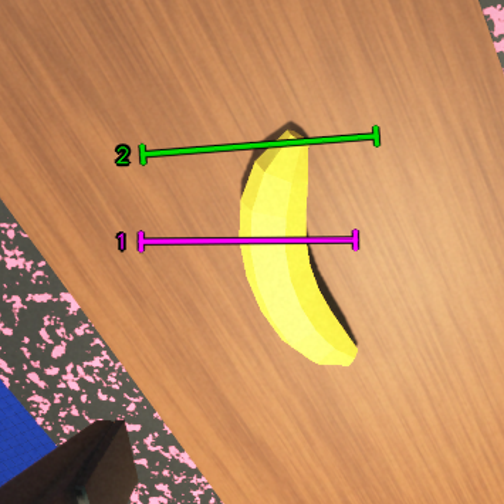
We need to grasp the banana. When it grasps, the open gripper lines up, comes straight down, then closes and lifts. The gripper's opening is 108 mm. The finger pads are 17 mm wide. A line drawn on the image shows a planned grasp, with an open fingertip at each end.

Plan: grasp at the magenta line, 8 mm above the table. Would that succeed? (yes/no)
yes
